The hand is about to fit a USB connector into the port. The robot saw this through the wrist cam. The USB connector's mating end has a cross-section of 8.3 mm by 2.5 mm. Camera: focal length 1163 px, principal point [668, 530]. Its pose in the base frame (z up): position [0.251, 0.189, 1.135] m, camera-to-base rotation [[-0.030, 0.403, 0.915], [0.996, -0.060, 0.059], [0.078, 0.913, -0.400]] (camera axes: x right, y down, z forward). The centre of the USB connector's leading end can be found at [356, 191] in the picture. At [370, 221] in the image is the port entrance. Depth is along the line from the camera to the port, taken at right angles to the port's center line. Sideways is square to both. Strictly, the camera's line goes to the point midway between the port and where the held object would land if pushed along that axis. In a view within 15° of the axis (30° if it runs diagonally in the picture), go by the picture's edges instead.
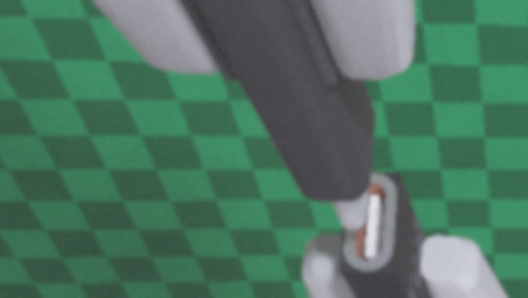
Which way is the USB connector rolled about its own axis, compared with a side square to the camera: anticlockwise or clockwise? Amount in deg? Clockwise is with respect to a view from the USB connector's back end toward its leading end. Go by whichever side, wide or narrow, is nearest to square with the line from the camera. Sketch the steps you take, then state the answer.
Across its leading end, its midline runs from [343, 190] to [369, 191]
Square to the camera, that would run from [344, 196] to [368, 186]
So it's rolled about 26° clockwise
=> 26° clockwise
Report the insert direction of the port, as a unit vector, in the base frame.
[0.98, 0.02, -0.19]
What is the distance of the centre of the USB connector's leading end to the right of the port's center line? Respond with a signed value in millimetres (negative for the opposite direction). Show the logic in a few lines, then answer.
Leading end at [356, 191], port at [370, 221]
Gap along the axis ≈ 6.1 mm
Pushed straight in, it lands at [370, 221]
Its miss has a component of 0.0 px to the left
Scale that way ≈ 9.96 px/mm
Offset = 0.0 / 9.96 = 0.0 mm
=> 0.0
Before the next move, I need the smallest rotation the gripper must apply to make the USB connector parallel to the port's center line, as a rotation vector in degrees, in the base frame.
[0, 0, 0]
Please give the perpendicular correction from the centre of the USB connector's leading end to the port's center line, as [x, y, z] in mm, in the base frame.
[0.0, 0.0, 0.0]
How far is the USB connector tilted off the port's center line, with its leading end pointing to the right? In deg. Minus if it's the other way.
0
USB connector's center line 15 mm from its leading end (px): [314, 100]
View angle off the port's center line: 30°
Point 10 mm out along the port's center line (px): [346, 169]
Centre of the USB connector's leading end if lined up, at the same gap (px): [356, 191]
